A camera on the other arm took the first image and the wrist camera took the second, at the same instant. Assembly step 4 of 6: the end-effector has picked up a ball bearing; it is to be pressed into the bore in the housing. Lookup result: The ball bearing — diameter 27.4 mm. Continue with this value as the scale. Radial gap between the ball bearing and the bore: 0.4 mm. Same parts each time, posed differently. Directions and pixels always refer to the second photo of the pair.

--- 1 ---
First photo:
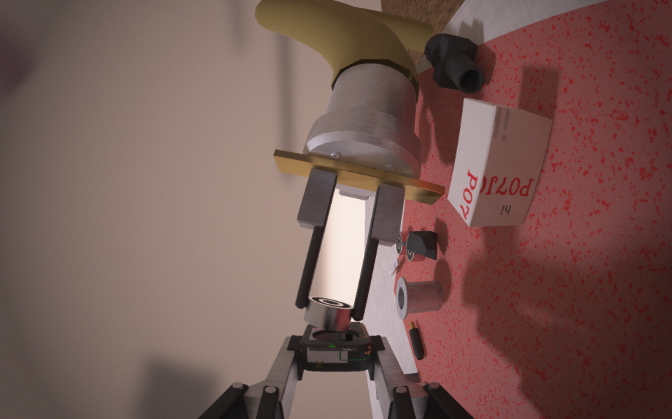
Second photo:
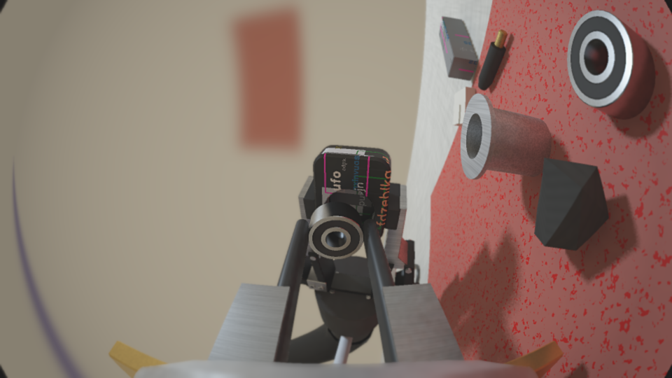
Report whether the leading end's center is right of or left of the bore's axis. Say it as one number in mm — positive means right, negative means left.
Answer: -4.7
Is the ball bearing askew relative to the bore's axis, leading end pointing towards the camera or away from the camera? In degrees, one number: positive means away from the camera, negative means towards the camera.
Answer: 4
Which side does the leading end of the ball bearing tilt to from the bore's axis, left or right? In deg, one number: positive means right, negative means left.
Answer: -12

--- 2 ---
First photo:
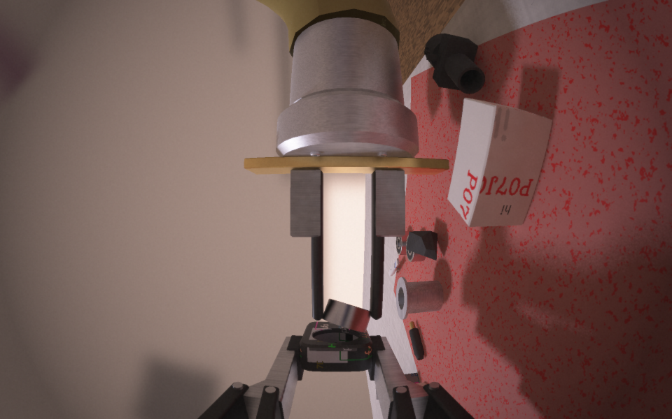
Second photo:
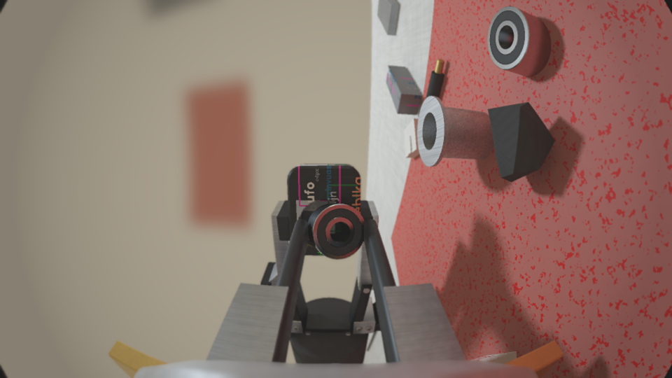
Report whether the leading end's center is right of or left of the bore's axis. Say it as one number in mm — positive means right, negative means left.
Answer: 4.6
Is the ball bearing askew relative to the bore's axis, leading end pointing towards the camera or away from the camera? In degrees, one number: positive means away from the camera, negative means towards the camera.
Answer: 14
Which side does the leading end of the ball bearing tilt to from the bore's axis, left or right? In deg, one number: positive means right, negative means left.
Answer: -17

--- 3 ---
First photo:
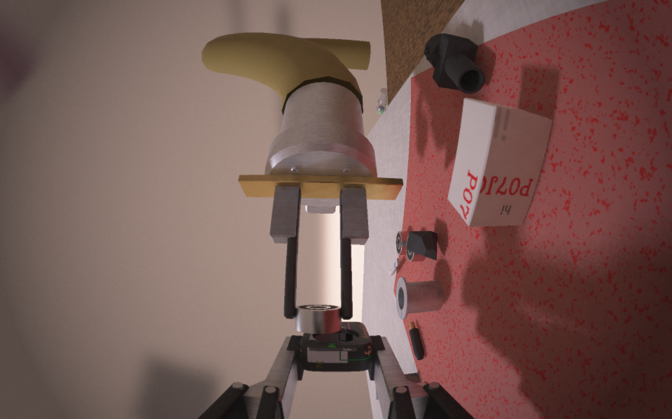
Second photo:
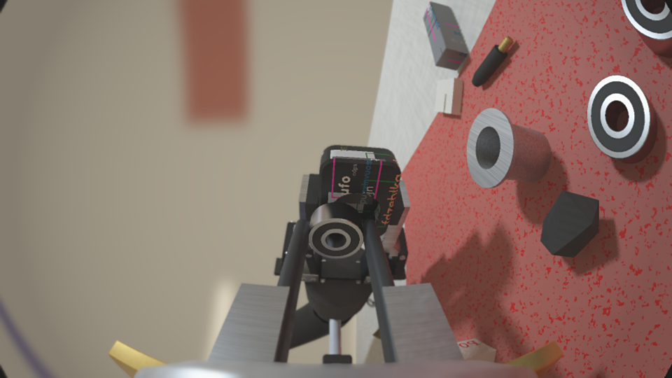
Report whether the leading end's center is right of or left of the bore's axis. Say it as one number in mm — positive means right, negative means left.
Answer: -10.5
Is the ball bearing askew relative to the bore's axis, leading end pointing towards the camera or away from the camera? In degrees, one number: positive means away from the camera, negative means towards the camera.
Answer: 4
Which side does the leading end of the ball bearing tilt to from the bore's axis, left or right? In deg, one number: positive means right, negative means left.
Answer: 0

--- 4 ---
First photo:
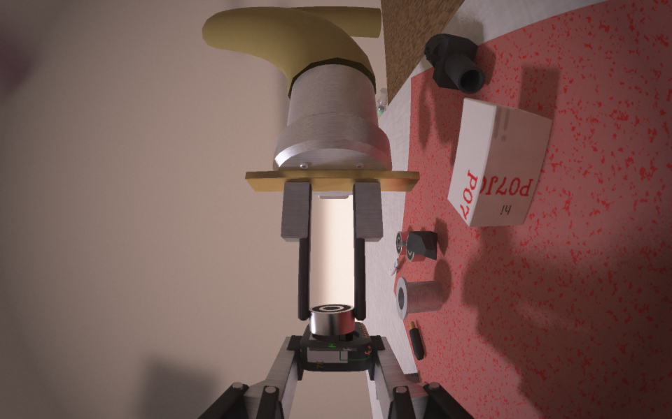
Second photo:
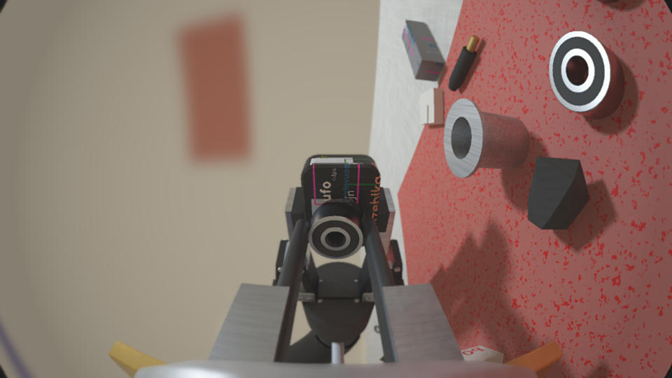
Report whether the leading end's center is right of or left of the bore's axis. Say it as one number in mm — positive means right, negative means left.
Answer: -1.9
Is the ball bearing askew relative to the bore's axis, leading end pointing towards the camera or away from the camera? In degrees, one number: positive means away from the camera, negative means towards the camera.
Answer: 0
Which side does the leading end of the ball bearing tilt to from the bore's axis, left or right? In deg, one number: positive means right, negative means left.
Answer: 3
